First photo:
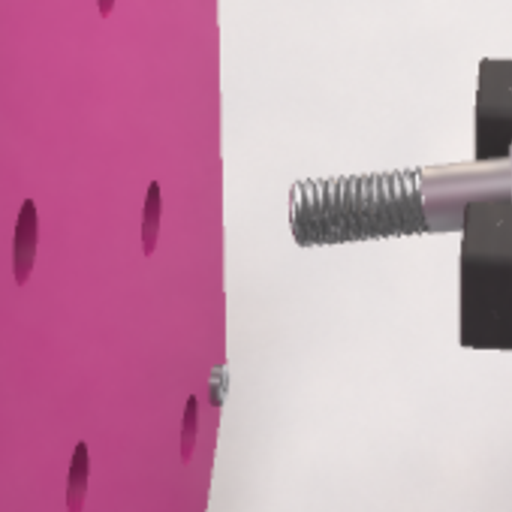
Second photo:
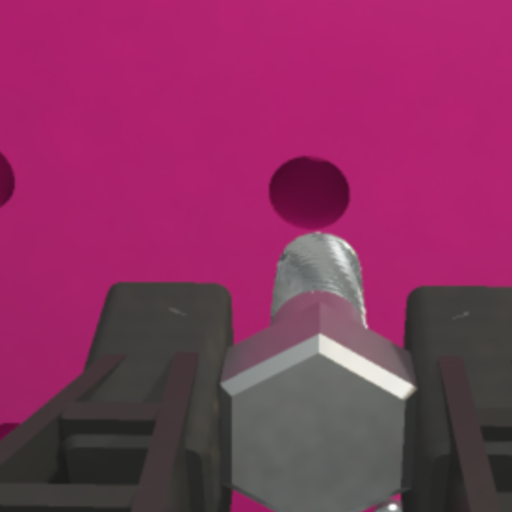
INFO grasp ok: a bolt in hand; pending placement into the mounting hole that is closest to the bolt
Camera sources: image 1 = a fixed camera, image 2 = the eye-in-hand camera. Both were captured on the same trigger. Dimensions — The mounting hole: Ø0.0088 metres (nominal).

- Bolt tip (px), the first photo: [297, 214]
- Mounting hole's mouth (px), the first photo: [151, 219]
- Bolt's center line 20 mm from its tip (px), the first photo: [468, 195]
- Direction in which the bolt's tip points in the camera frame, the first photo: [-0.98, 0.12, 0.16]
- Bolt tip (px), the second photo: [318, 270]
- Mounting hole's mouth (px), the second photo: [309, 193]
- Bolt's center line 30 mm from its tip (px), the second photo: [317, 421]
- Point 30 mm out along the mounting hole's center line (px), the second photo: [277, 350]
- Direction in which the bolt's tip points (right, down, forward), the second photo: [0.03, -0.33, 0.94]
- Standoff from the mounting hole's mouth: 16.5 mm
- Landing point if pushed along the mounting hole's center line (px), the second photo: [330, 194]
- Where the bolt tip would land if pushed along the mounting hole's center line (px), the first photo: [155, 204]
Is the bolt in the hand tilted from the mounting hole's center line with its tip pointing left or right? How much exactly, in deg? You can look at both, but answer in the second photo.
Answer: Left, 3°
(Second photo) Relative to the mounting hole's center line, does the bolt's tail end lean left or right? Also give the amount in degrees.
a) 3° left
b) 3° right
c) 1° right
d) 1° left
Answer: b
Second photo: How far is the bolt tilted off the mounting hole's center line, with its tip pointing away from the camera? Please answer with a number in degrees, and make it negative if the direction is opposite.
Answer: 11
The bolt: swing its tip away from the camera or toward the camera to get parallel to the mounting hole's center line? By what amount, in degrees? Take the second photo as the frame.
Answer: Toward, 11°
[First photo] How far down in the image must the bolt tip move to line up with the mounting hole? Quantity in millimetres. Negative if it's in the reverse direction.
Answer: 1.7
